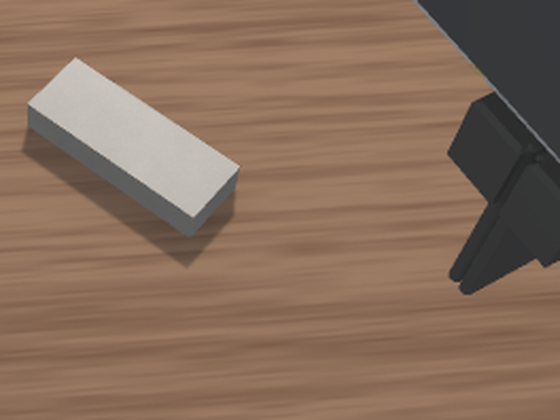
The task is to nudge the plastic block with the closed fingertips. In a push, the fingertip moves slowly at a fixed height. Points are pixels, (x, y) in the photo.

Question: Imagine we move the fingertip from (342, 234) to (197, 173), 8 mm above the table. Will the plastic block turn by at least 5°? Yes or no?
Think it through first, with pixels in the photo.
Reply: In the photo, it goes mostly left.
The center of mass is at (131, 145).
The push's line passes through the center of mass.
Pushing left, through the center of mass, slides it with almost no turn.
Answer: No
